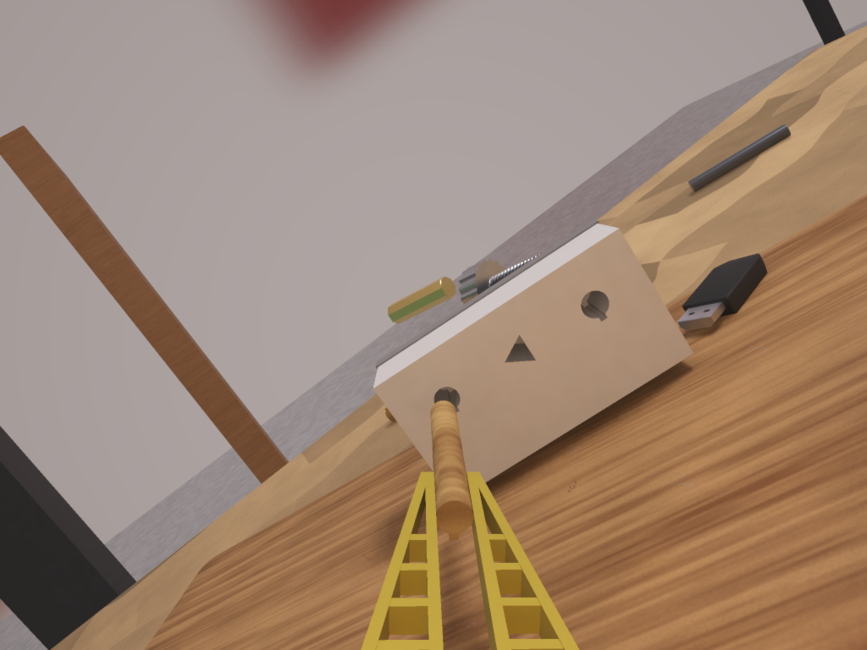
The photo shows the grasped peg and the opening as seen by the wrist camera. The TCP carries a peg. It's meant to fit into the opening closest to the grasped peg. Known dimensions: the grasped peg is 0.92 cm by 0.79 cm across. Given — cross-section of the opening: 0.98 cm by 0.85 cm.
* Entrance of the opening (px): [447, 399]
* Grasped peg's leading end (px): [443, 412]
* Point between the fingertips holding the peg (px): [450, 480]
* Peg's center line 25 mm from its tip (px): [446, 444]
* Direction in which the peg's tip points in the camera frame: [-0.02, -0.21, 0.98]
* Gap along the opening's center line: 10.0 mm
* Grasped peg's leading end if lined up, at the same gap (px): [448, 410]
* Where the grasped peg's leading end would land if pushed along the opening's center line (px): [442, 401]
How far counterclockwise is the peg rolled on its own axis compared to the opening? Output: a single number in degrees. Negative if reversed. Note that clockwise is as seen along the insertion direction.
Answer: -34
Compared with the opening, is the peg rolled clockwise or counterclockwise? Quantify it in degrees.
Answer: 34° clockwise
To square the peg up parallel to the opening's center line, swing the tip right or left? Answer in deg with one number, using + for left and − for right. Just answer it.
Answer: 0
